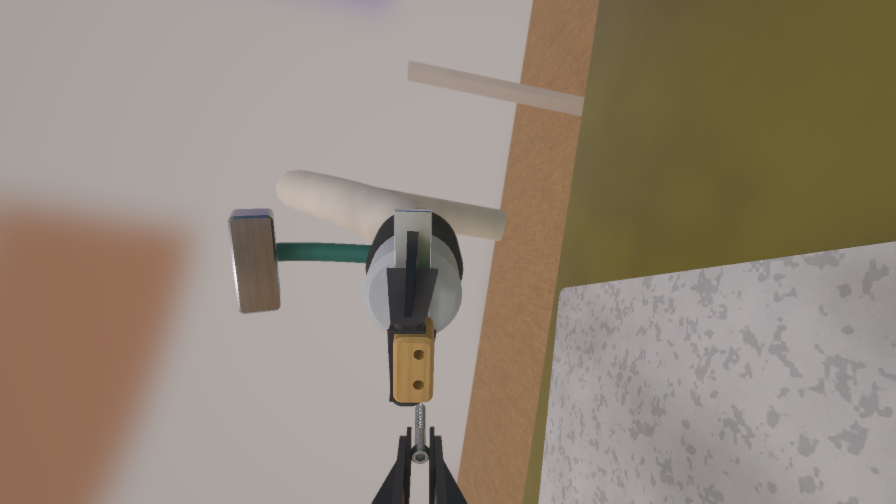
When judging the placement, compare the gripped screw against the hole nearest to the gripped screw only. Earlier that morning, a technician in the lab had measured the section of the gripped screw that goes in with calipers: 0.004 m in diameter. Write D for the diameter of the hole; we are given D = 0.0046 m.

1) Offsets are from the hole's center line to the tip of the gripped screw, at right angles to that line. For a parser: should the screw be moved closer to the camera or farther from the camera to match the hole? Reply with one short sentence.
It should be moved closer to the camera.
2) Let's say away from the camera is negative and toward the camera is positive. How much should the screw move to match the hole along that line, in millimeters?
+2 mm
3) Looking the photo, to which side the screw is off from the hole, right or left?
Right
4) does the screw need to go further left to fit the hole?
yes
